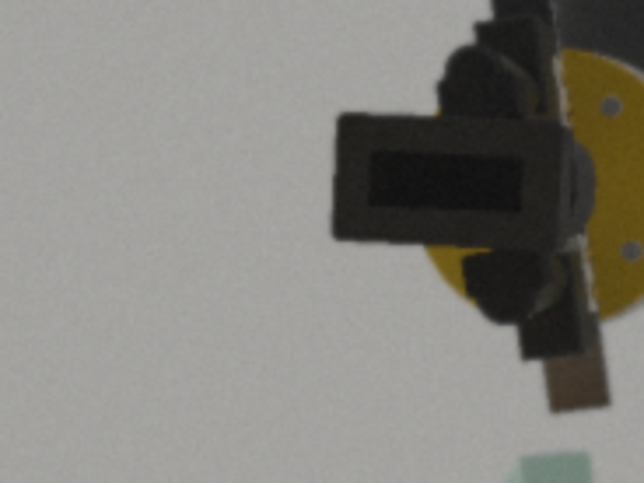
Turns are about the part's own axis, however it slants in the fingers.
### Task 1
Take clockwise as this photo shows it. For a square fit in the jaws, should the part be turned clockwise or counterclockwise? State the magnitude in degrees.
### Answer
counterclockwise, 11°
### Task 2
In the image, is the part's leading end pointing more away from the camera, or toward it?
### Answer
toward
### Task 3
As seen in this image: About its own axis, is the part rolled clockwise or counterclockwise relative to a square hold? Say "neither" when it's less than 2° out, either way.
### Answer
clockwise
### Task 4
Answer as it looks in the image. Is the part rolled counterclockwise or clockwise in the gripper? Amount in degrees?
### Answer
clockwise, 11°
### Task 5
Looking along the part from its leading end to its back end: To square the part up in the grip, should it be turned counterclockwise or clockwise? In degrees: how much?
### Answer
counterclockwise, 11°
